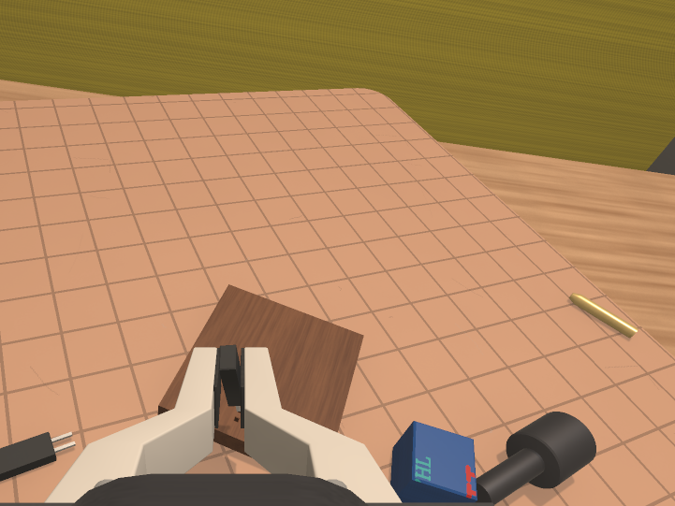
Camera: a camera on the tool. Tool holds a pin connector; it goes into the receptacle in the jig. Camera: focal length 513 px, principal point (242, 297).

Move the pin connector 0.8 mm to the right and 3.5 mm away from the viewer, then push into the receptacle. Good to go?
Not yet. Tilt the pin connector's top 14.0 deg to the right and 5.2 deg away from the viewer, pivoting on its leading end. Roll it 20.4 deg clockwise, as seen from its top. Then make that move, and guide it straight in.
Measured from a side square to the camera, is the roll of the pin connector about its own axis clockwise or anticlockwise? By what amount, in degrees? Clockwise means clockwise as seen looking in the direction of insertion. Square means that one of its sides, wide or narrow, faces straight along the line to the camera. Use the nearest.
clockwise, 12.1 deg
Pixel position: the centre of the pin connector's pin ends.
(238, 405)
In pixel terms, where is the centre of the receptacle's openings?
(238, 415)
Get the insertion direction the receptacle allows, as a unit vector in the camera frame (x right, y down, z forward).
[-0.15, 0.68, 0.72]
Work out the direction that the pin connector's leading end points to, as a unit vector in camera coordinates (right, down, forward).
[0.11, 0.66, 0.75]
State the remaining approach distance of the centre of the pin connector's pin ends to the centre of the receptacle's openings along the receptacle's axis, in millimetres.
11.5 mm
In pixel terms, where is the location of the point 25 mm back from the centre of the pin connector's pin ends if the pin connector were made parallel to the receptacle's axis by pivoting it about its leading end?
(251, 356)
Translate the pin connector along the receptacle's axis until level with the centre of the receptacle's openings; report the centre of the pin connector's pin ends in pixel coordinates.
(233, 423)
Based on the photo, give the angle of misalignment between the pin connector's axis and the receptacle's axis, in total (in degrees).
15.0 deg
